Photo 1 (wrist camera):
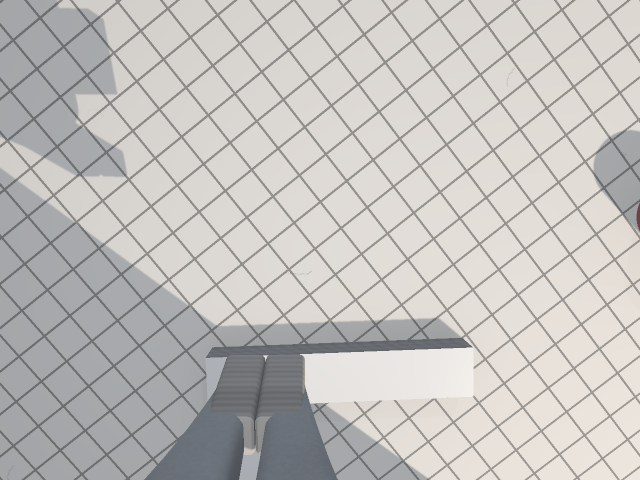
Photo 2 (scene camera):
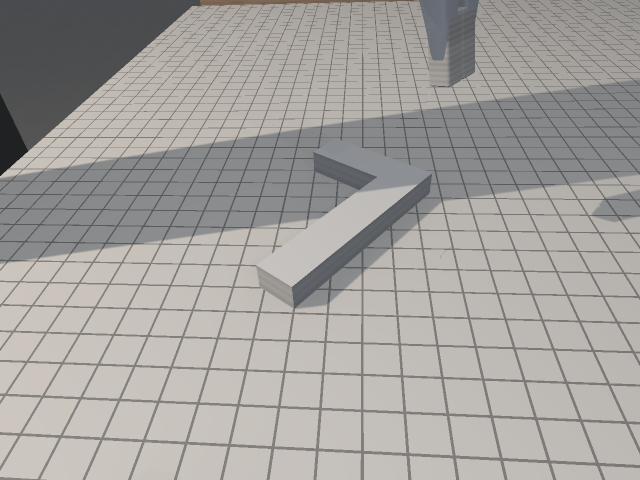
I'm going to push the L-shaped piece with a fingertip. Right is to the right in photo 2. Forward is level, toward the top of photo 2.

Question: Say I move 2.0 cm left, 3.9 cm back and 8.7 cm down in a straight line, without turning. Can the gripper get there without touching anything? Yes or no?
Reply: No
